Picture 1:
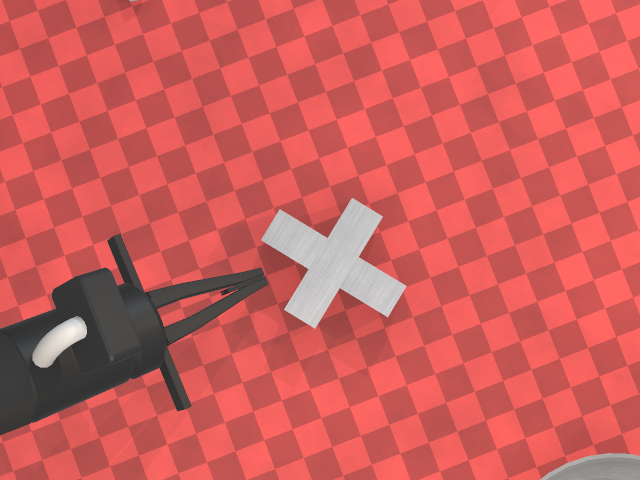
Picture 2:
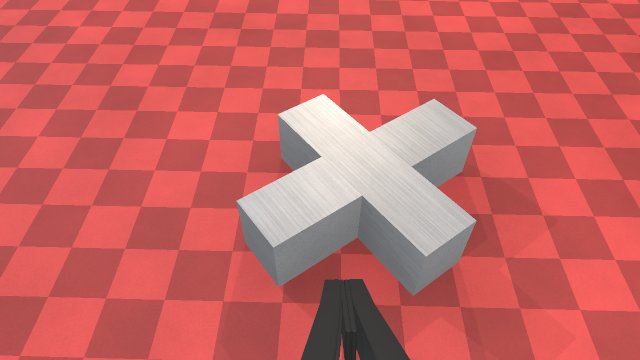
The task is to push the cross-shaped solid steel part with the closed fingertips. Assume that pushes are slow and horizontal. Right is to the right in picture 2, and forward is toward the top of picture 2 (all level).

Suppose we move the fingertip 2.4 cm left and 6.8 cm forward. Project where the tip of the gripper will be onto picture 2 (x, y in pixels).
[289, 164]

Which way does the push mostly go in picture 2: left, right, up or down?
up

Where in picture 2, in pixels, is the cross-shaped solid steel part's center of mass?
[363, 184]

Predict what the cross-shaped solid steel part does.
It slides, and turns clockwise by about 45° (seen from above).
